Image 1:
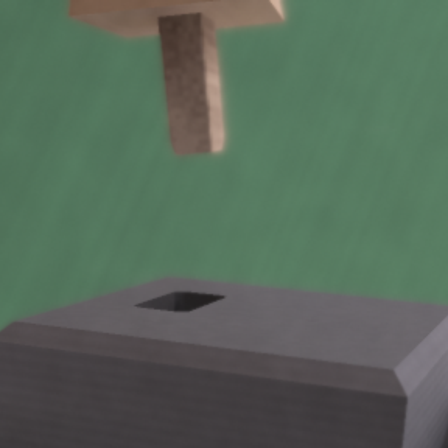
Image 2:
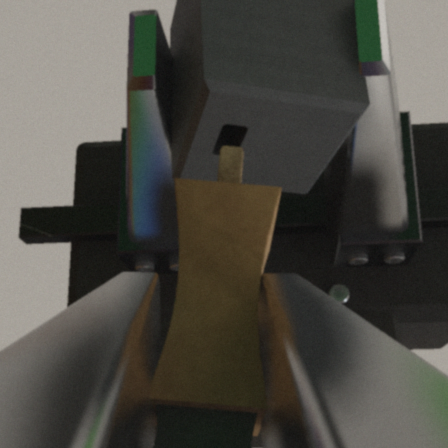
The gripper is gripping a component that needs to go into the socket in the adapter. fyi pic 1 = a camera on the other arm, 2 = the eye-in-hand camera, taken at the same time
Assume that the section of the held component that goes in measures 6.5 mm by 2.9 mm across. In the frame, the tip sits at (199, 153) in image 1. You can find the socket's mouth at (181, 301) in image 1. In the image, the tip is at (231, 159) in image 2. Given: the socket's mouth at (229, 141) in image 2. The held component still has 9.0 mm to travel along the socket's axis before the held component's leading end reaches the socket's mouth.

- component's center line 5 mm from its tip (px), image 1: (192, 76)
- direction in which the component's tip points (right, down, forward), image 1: [0.08, 0.94, 0.33]
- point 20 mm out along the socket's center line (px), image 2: (236, 264)
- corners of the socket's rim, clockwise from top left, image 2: (223, 123), (249, 126), (235, 157), (211, 154)
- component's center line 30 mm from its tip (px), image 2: (210, 387)
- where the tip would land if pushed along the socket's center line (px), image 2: (228, 103)
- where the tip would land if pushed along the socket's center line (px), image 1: (195, 282)
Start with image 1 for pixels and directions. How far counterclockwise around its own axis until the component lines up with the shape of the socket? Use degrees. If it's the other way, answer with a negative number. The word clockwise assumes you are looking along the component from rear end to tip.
-14
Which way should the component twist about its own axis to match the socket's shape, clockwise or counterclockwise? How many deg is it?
clockwise, 14°
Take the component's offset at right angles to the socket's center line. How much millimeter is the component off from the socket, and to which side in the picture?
0.9 mm to the right
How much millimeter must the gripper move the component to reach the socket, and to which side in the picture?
0.9 mm to the left
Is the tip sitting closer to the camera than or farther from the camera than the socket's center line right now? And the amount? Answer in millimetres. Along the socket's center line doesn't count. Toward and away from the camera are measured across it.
farther, 8.1 mm
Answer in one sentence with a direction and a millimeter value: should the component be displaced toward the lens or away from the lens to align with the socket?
It should be displaced 8.1 mm toward the lens.
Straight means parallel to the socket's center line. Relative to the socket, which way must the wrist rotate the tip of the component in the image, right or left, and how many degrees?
Left, 7 degrees
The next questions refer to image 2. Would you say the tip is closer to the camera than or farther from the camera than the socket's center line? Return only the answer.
closer
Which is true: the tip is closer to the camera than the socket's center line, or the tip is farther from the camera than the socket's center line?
closer
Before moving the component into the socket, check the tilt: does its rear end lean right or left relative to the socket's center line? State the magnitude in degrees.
left, 7°
